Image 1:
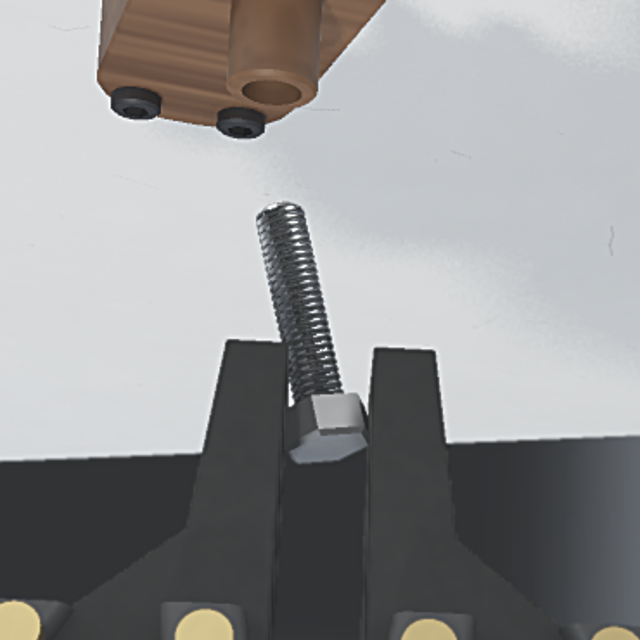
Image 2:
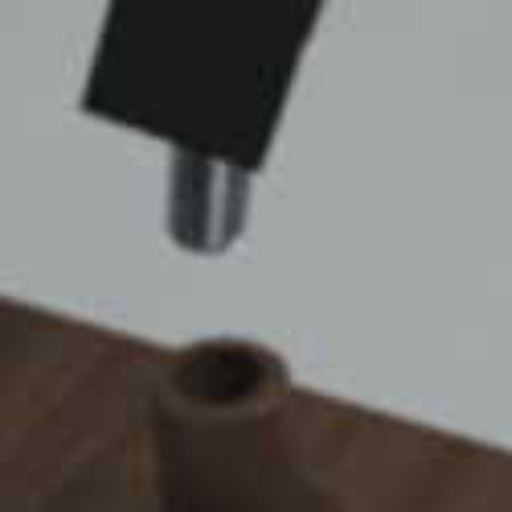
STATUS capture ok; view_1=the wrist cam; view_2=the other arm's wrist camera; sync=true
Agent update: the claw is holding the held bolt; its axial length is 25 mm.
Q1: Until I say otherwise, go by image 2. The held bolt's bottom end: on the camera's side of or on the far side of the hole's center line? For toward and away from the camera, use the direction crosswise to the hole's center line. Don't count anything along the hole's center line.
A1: camera's side
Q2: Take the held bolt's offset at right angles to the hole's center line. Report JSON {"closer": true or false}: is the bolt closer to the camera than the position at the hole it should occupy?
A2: {"closer": true}
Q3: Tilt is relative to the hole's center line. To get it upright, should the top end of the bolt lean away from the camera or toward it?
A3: away
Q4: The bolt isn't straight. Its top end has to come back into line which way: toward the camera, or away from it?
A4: away
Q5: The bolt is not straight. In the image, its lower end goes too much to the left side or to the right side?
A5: left
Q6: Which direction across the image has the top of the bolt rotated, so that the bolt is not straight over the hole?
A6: Right
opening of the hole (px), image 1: (271, 92)
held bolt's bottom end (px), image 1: (279, 214)
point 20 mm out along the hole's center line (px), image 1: (261, 288)
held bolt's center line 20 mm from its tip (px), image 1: (319, 400)
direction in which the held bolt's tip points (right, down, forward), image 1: [-0.21, -0.93, 0.29]
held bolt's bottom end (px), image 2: (205, 225)
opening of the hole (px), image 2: (218, 376)
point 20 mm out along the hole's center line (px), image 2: (190, 110)
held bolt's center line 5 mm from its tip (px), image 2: (209, 172)
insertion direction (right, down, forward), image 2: [0.09, 0.84, 0.54]
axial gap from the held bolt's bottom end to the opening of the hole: 12.6 mm
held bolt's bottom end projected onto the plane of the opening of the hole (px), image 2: (222, 390)
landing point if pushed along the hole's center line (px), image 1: (285, 91)
